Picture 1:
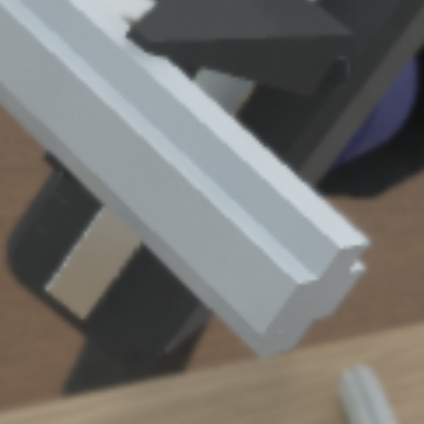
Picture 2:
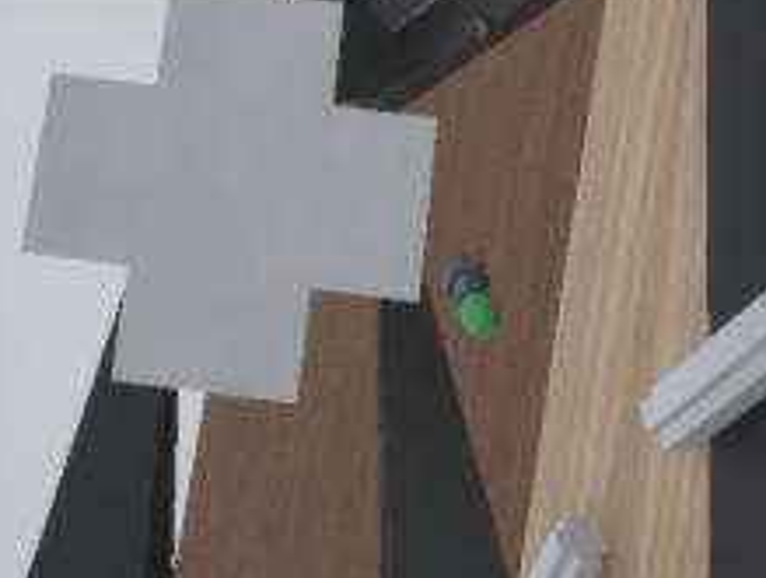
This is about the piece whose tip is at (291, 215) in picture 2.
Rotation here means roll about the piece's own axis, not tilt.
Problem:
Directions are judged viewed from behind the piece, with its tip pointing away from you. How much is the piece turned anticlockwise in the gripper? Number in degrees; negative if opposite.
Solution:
-7
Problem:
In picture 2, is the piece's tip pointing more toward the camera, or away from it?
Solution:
Away
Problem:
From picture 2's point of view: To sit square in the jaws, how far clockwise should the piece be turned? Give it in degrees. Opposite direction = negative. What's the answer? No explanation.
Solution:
-7
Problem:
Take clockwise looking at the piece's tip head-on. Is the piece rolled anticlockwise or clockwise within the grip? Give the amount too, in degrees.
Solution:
7° anticlockwise
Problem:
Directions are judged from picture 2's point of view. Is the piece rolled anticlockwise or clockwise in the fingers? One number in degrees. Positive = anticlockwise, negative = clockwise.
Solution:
-7
